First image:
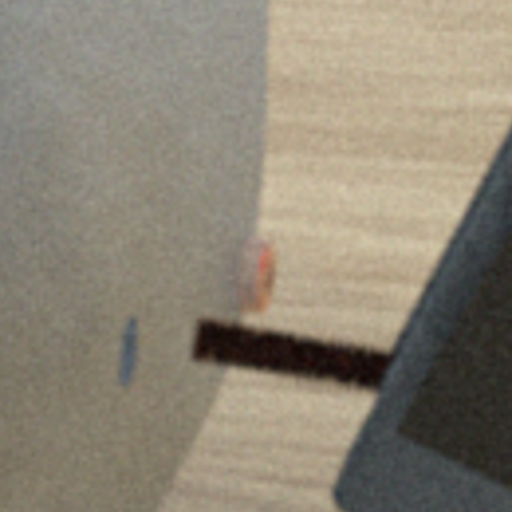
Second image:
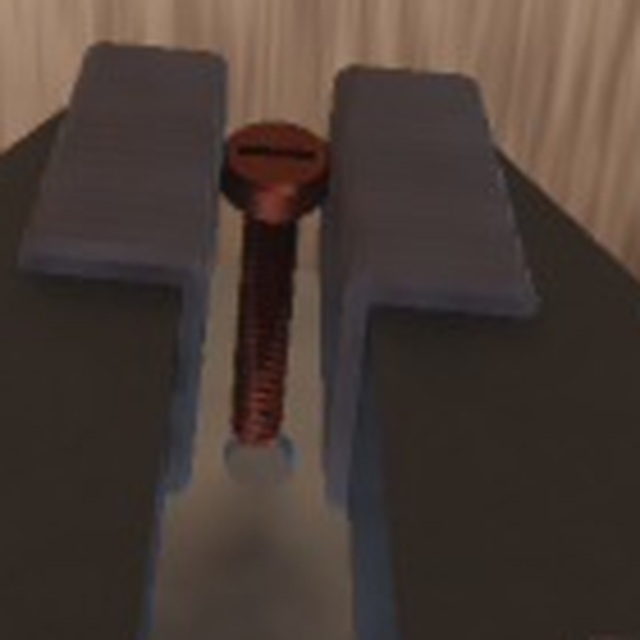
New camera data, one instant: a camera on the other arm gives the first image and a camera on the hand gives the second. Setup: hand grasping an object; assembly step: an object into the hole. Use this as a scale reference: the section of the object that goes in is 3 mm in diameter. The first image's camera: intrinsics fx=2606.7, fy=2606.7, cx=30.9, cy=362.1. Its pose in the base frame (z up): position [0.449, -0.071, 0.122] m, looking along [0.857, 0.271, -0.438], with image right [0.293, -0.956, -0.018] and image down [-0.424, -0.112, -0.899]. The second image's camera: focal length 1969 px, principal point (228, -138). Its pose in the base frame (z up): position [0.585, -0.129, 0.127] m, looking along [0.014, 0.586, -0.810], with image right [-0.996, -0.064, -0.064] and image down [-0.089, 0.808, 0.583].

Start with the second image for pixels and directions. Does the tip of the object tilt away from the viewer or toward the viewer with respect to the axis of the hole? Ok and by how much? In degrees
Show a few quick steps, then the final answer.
If it were straight, the object would be seen about 38° from end-on
It's seen about 43° from end-on
Its tail end leans 43 - 38 = 5° away from the viewer, so its tip points toward the viewer
So: toward, 5 degrees
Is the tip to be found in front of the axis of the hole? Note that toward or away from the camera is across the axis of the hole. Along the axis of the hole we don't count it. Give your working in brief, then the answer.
The second image: tip at (255, 428), hole at (260, 457)
The first image: tip at (196, 338), hole at (128, 351)
Let g be the gap along the axis, d the offset away from the second image's camera, and s the offset to the right in the second image
s ≈ -0.5 mm
In the second image it looks 1.5 mm out along the axis: 0.61 g + 0.79 d = 1.5
In the first image it looks 3.8 mm out along the axis: 0.97 g + 0.1 d - 0.21 s = 3.8
Solving: g = 3.9 mm, d = -1.1 mm
So: yes
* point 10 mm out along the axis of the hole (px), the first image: (296, 371)
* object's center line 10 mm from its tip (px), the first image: (366, 368)
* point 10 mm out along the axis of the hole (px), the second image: (273, 340)
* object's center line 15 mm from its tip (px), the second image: (271, 223)
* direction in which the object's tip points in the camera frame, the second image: [-0.05, 0.85, 0.52]
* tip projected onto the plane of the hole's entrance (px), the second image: (250, 472)
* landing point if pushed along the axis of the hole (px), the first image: (131, 331)
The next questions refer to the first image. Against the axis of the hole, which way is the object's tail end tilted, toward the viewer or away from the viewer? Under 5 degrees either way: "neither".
neither
